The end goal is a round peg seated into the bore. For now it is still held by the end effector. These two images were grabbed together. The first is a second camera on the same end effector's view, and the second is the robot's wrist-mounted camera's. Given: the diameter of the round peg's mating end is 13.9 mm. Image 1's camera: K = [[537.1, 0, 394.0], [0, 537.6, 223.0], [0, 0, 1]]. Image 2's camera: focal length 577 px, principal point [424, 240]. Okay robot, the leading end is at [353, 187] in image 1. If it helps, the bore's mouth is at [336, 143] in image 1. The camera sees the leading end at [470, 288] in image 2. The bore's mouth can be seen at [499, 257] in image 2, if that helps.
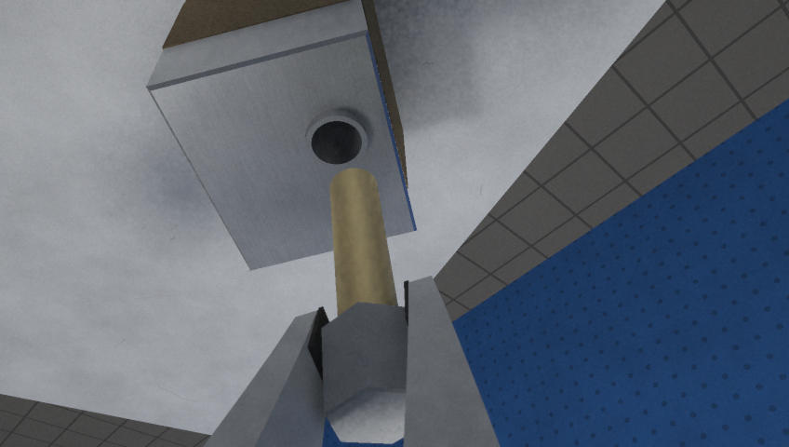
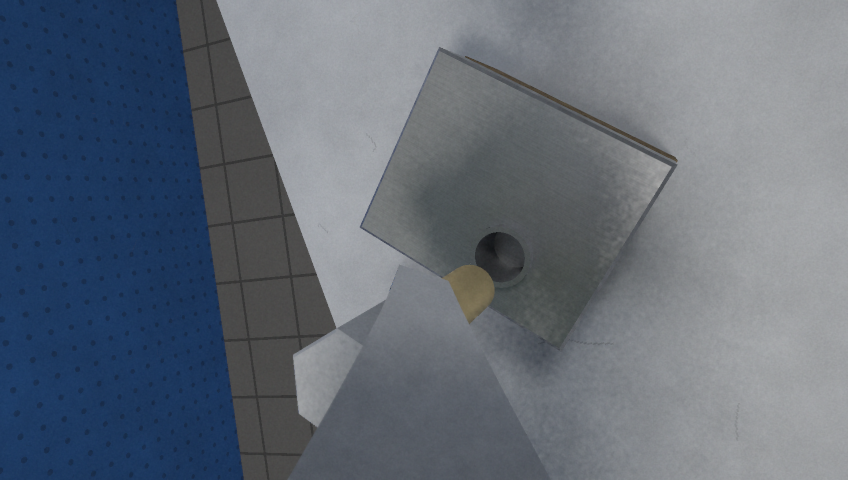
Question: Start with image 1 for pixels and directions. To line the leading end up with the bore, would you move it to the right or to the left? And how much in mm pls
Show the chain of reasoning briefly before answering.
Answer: Leading end at [353, 187], bore at [336, 143]
Gap along the axis ≈ 27.2 mm
Pushed straight in, it lands at [347, 138]
Its miss has a component of 11.6 px to the right
Scale that way ≈ 3.04 px/mm
Offset = 11.6 / 3.04 = 3.8 mm
Final answer: 3.8 mm left

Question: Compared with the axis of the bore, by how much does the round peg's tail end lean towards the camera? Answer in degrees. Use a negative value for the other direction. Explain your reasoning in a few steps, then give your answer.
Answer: Leading end at [353, 187]
50 mm back along its center line: [369, 323]
If it were straight, that would be at [369, 323]
The difference has a component of 0.0 px further from the camera
At about 2.88 px/mm, that's 0.0 / 2.88 = 0.0 mm
Its tail end leans asin(0.0 / 50) = 0° that way
Final answer: 0

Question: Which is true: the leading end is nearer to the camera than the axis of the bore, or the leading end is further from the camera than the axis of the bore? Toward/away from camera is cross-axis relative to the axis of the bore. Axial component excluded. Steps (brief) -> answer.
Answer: Image 1: leading end at [353, 187], bore at [336, 143]
Image 2: leading end at [470, 288], bore at [499, 257]
Let g be the gap along the axis, d the offset away from image 1's camera, and s the offset to the right in image 1
s ≈ 3.8 mm
In image 1 it looks 13.1 mm out along the axis: 0.53 g + 0.85 d - 0.02 s = 13.1
In image 2 it looks 2.4 mm across the axis (down is positive): -0.97 d + 0.23 s = 2.4
Solving: g = 27.4 mm, d = -1.6 mm
Final answer: Nearer
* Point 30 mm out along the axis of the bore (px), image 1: [341, 199]
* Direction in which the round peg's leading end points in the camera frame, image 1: [-0.13, -0.65, 0.75]
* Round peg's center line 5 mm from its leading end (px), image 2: [465, 292]
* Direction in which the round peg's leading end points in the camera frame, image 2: [0.38, -0.16, 0.91]
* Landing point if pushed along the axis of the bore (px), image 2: [495, 268]

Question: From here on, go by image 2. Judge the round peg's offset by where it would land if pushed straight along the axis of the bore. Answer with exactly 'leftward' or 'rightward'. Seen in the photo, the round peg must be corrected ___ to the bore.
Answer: rightward

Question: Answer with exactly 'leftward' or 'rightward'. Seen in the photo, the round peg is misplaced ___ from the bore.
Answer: leftward
